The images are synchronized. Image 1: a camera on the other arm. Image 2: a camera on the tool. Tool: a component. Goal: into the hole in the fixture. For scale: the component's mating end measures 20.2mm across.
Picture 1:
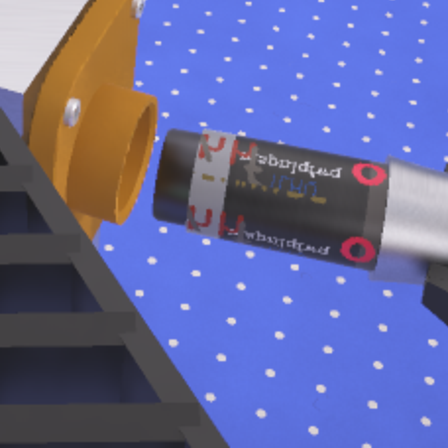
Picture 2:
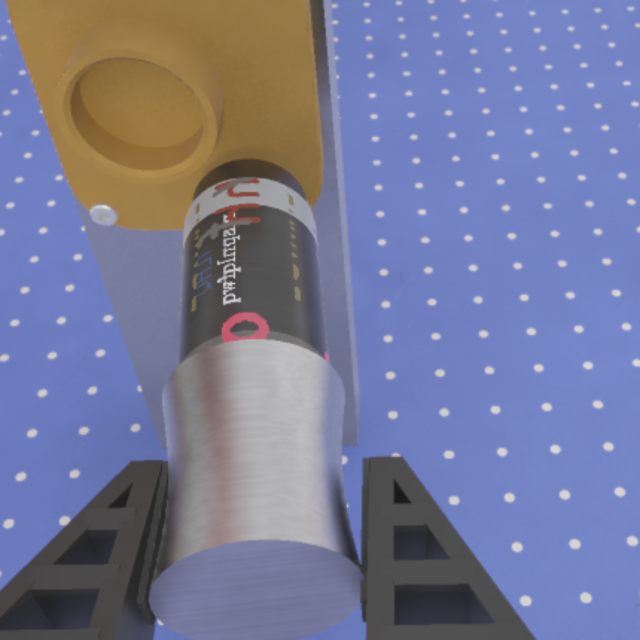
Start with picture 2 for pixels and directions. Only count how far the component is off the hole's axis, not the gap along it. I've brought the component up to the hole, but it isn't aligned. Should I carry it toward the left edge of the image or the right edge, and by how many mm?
The left edge, 21.4 mm
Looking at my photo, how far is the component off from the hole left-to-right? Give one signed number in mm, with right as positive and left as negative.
+21.4 mm
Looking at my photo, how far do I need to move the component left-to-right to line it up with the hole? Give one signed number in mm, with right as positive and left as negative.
-21.4 mm
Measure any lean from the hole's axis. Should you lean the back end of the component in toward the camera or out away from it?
away
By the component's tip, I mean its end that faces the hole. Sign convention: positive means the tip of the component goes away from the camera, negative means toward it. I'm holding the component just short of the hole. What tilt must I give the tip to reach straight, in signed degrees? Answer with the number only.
-3
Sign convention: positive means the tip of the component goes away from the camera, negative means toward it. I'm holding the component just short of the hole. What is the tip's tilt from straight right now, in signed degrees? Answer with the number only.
3
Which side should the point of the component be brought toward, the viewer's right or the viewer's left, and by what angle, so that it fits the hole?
The viewer's right, 6°
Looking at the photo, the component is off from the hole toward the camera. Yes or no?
No
